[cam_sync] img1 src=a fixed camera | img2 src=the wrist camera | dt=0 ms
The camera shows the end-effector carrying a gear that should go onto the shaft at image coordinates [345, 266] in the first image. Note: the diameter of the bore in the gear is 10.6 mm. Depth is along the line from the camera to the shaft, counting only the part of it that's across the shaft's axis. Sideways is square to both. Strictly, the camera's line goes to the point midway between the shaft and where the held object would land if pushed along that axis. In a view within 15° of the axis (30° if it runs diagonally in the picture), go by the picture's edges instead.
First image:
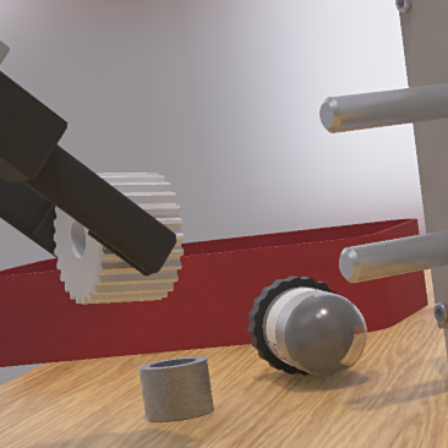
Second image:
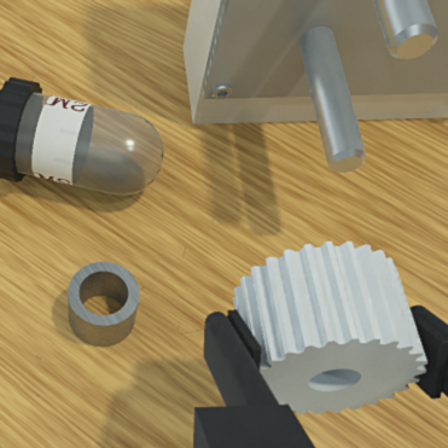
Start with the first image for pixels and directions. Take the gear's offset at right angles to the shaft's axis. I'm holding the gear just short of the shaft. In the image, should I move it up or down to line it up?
down

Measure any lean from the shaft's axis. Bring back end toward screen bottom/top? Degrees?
Toward screen bottom, 6°

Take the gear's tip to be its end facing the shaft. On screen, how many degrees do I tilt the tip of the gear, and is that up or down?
6°, up

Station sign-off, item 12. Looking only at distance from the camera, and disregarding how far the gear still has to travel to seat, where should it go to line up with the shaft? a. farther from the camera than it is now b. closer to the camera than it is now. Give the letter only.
b

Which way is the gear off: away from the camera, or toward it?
away

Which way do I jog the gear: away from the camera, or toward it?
toward
